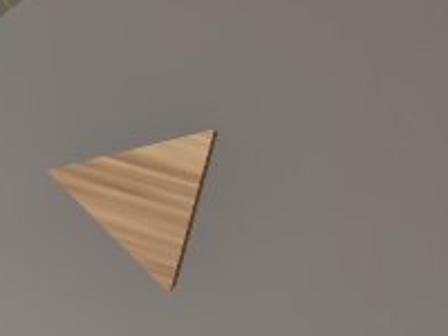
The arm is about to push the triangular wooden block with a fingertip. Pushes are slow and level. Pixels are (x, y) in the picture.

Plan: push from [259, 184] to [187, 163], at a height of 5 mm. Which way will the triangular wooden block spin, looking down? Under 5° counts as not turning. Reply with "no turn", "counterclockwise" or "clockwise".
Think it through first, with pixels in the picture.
In the picture, it goes mostly left.
The center of mass is at [148, 197].
The push's line passes above the center of mass.
Pushing left, above the center of mass, turns it counterclockwise.
Answer: counterclockwise
